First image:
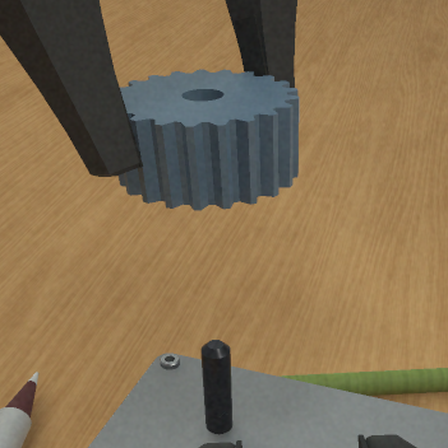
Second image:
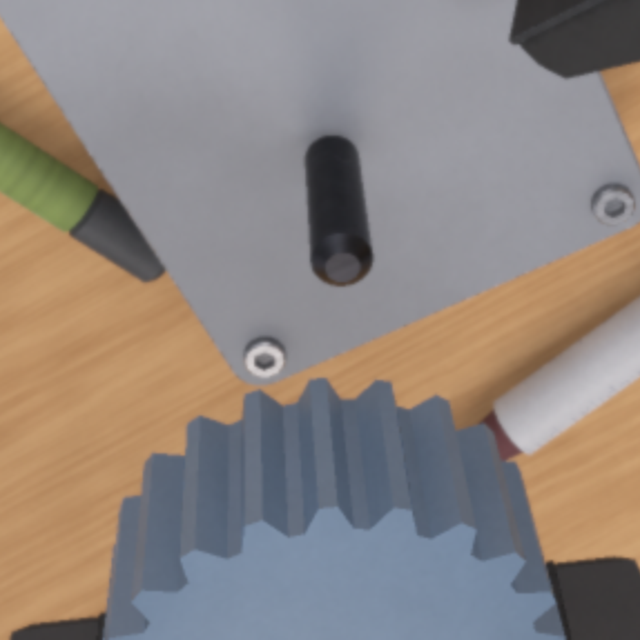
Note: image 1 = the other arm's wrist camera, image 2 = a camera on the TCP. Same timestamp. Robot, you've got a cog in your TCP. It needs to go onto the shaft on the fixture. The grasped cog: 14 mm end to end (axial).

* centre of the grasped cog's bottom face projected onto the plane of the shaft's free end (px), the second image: (311, 293)
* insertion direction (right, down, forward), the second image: [-0.12, -0.43, 0.90]
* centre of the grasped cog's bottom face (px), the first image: (209, 172)
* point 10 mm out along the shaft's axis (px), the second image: (347, 318)
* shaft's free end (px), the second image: (342, 267)
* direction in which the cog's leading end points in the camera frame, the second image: [-0.13, -0.46, 0.88]
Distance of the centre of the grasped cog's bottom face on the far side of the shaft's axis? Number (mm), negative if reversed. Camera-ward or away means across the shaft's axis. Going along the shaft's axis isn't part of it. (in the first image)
4.7
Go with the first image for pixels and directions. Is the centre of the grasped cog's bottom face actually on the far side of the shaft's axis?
yes
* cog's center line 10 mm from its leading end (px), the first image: (204, 119)
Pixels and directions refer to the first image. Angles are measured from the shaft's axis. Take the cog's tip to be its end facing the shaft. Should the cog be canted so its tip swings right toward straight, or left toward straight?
Left
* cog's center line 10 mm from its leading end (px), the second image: (333, 635)
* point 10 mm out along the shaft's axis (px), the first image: (213, 308)
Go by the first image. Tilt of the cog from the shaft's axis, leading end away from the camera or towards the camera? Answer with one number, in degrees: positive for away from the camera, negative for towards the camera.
-1
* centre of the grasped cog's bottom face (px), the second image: (326, 541)
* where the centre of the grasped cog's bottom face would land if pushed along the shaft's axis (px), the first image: (216, 332)
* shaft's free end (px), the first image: (215, 344)
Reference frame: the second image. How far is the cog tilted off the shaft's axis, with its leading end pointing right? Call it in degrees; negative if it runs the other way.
-1
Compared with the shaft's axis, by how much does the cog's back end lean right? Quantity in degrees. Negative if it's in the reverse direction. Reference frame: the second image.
1
